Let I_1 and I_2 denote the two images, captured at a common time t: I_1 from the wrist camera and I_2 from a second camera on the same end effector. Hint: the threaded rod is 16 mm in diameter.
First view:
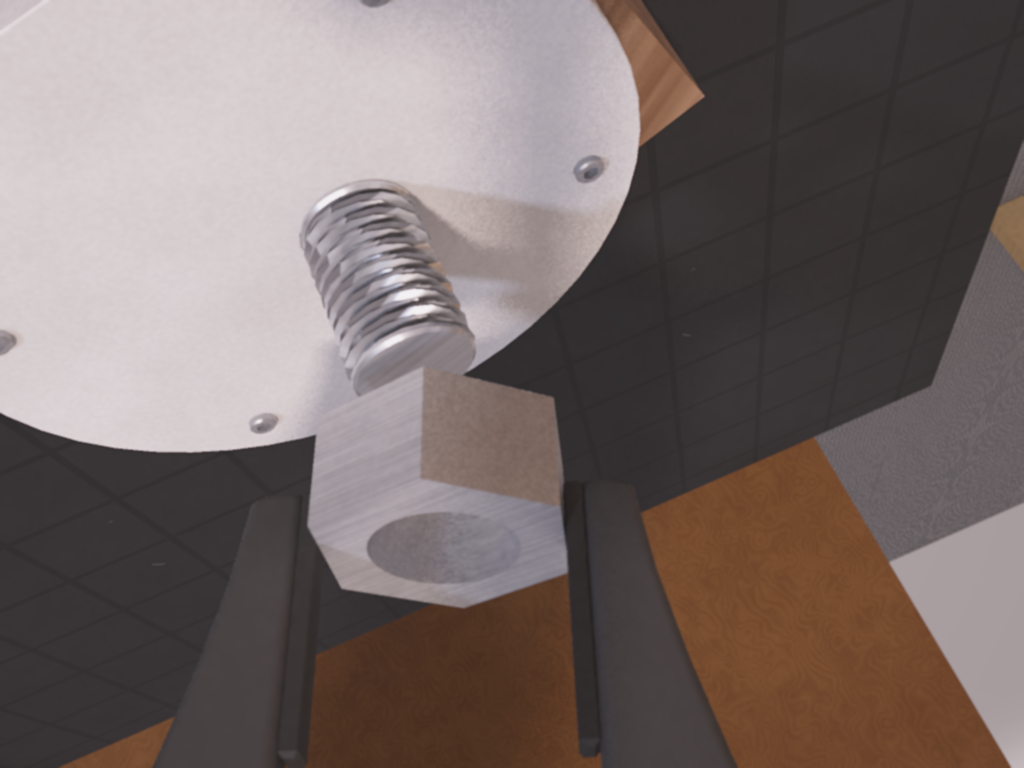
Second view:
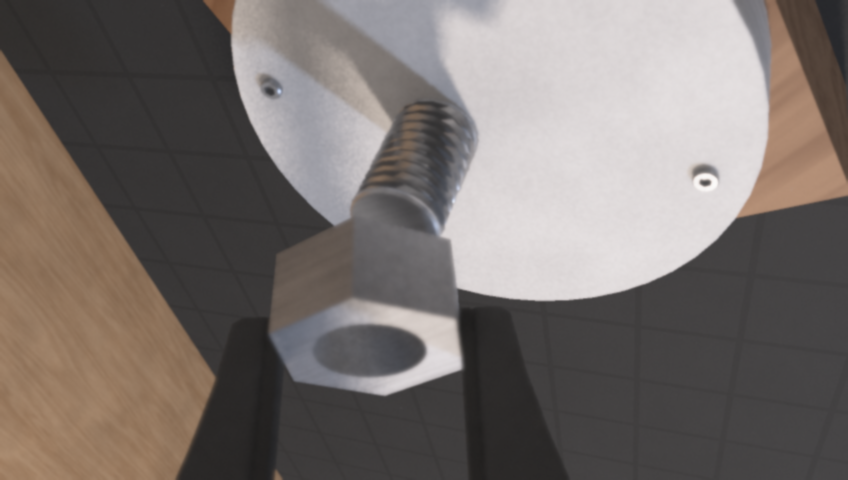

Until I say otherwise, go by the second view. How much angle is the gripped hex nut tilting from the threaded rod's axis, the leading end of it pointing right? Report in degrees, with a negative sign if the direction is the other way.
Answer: -20
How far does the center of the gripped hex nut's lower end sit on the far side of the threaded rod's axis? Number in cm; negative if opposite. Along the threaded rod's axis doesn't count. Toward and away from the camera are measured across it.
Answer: 0.0
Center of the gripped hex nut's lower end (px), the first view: [445, 442]
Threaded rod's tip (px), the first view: [416, 370]
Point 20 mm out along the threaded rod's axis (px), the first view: [474, 515]
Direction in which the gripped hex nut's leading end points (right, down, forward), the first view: [-0.03, -0.81, 0.59]
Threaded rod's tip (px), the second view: [393, 225]
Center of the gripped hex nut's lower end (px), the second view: [371, 272]
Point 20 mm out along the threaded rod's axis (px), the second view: [348, 322]
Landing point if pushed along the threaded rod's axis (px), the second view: [393, 225]
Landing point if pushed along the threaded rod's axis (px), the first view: [417, 370]
